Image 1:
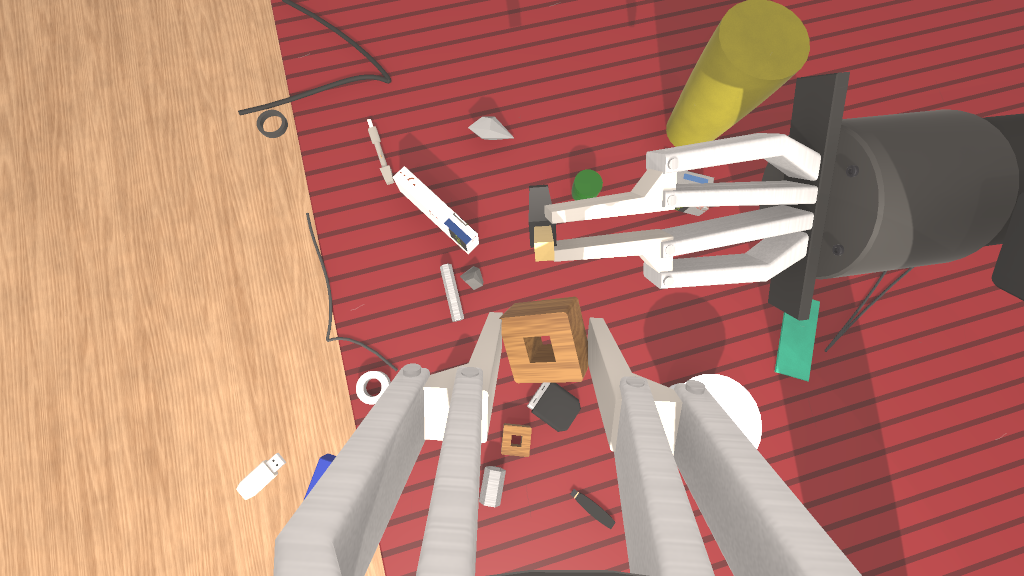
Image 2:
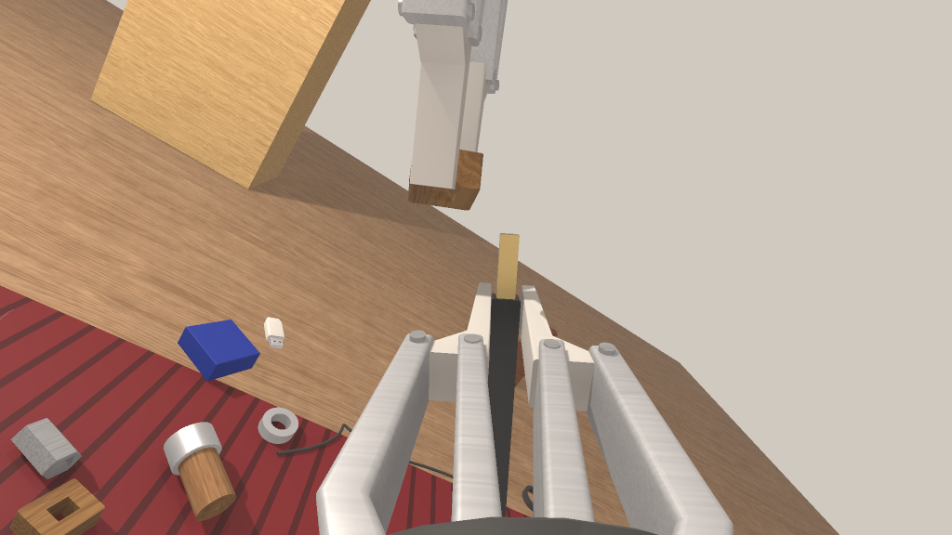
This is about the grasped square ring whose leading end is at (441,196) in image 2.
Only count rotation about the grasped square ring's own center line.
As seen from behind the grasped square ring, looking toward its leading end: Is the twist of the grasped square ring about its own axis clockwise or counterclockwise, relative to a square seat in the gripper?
counterclockwise

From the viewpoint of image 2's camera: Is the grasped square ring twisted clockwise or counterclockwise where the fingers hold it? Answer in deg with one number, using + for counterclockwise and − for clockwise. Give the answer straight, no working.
-18

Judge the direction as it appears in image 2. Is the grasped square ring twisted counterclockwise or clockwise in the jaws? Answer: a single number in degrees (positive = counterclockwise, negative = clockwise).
-18

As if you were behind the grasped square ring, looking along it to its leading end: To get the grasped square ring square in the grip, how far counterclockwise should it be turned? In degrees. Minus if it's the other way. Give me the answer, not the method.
-18
